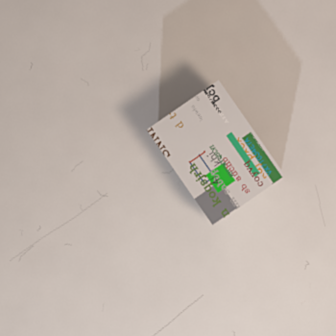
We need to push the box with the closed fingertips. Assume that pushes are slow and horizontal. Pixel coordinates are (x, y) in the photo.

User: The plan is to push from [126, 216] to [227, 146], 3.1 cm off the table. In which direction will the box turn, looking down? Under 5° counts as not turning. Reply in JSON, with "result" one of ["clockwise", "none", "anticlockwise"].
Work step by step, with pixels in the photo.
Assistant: In the photo, it goes mostly right.
The center of mass is at [217, 156].
The push's line passes through the center of mass.
Pushing right, through the center of mass, slides it with almost no turn.
Answer: {"result": "none"}
